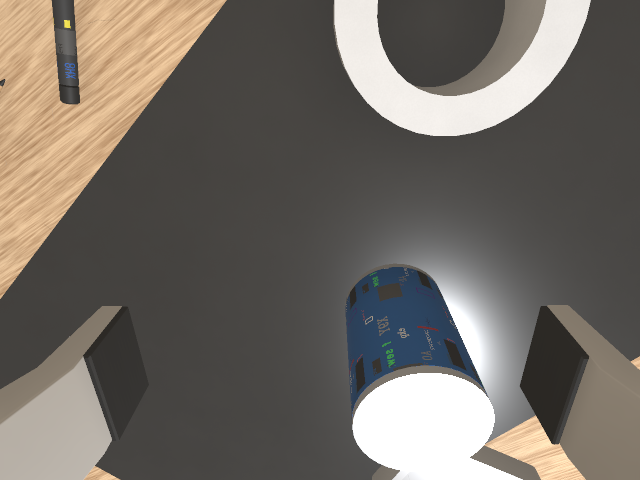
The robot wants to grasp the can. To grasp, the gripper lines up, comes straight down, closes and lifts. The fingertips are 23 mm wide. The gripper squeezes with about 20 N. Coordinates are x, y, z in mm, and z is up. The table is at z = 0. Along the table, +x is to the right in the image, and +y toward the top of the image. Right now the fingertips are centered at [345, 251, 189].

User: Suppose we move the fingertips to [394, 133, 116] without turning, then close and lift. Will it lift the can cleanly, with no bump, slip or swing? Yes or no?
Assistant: No

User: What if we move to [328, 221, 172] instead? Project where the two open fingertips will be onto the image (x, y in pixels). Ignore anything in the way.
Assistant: [128, 386] and [423, 387]

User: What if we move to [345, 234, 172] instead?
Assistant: [175, 354] and [489, 355]

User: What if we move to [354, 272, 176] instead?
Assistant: [183, 239] and [567, 237]

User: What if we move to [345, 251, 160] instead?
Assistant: [180, 282] and [484, 281]

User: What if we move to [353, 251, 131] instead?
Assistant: [232, 238] and [480, 237]

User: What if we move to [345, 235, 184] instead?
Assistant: [159, 383] and [506, 384]
